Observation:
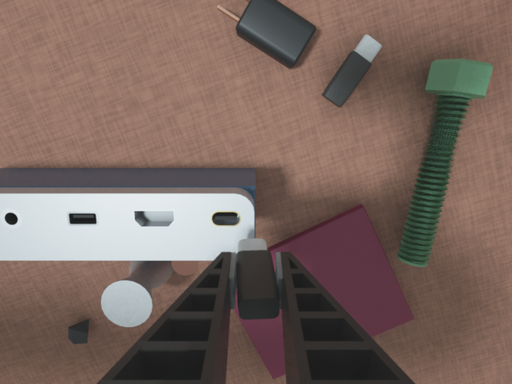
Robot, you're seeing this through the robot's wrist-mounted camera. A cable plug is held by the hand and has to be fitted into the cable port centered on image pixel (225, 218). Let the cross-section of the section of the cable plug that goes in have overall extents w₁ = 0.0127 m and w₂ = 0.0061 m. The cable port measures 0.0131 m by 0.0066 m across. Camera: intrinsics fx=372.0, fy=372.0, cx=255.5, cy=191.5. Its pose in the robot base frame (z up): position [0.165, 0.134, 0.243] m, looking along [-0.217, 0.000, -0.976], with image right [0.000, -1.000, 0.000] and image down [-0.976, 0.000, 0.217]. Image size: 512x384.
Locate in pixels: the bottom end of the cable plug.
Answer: (251, 244)
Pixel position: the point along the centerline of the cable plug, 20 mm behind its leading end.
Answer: (254, 270)
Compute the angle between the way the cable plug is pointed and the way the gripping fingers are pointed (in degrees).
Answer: 5
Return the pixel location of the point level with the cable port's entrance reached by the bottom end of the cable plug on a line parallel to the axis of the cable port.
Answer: (252, 236)
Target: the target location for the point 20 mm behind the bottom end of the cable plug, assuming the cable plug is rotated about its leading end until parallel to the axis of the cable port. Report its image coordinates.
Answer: (251, 262)
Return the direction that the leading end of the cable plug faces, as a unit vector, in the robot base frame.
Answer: [0.18, 0.07, -0.98]
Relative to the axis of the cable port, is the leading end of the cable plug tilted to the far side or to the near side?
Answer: near side
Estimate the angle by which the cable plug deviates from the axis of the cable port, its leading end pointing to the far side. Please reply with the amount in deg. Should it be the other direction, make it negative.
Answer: -10
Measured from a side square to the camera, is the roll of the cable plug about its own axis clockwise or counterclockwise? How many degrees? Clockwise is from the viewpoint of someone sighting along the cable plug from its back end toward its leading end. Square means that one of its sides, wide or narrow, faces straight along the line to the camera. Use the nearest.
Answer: 6 degrees clockwise
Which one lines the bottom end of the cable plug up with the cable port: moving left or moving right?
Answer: left
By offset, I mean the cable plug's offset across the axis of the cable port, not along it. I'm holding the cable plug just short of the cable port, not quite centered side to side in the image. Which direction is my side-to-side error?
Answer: Rightward.
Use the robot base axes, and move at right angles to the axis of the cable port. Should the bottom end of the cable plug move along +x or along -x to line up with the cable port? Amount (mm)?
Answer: 8.7 mm +x
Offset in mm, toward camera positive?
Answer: -6.8 mm
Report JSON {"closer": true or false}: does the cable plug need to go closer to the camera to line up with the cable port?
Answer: {"closer": true}
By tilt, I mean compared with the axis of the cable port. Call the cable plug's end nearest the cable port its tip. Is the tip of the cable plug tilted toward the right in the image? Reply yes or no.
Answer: no
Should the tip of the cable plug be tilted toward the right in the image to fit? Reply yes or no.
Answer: yes
